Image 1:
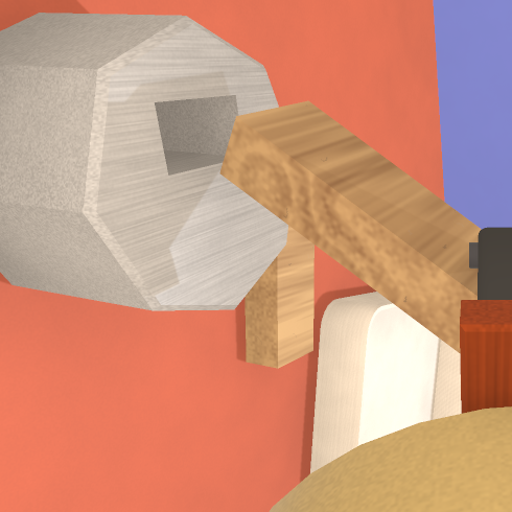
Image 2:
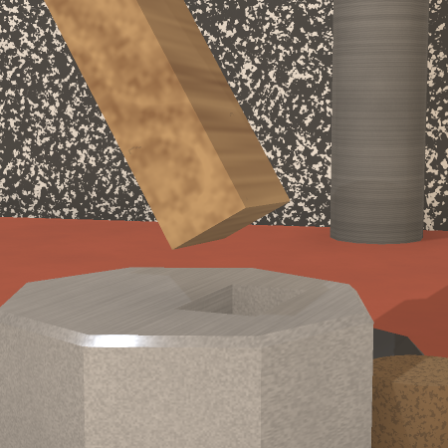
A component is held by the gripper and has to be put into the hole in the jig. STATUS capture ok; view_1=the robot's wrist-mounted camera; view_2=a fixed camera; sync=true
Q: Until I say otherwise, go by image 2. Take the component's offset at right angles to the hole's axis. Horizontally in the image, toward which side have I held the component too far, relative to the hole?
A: The left.
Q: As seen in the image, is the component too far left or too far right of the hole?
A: Too far left
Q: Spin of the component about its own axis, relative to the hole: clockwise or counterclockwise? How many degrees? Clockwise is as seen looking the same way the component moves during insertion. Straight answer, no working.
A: counterclockwise, 4°
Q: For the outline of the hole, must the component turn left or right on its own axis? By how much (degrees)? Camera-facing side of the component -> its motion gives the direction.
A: left, 4°
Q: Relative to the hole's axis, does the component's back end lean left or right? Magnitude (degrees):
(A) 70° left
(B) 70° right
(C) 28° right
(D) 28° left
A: D
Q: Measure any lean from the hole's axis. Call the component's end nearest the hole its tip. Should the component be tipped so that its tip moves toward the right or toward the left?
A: Its tip should move toward the left.
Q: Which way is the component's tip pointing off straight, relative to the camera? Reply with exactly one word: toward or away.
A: toward
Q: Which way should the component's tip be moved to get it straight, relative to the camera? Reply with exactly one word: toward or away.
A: away
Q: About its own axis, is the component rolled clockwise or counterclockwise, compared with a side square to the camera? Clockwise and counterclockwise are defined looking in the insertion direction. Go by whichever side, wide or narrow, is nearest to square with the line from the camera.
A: clockwise
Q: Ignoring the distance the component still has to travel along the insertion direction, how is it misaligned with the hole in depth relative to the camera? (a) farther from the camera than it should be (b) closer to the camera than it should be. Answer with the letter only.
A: b
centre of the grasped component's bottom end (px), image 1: [266, 135]
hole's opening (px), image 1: [204, 132]
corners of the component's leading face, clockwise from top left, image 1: [236, 116], [308, 100], [290, 150], [219, 173]
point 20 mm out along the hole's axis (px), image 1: [269, 138]
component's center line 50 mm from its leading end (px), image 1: [418, 248]
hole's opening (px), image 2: [243, 299]
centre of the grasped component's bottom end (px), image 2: [234, 224]
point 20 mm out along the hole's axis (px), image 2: [243, 200]
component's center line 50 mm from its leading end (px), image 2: [119, 5]
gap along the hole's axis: 15.7 mm
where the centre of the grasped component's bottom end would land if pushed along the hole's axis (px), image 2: [234, 303]
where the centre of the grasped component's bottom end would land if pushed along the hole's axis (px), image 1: [216, 131]
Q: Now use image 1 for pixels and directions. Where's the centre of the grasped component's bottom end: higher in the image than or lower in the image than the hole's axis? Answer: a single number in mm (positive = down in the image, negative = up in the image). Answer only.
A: -0.6
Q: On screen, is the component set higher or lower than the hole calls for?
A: higher
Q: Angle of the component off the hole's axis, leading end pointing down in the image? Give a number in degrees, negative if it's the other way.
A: -30
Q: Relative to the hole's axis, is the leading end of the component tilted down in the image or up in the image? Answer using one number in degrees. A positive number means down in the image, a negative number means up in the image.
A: -30
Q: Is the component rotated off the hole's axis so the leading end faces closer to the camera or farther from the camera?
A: closer
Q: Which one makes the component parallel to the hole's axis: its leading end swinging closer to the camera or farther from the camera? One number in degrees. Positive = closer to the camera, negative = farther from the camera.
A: -4
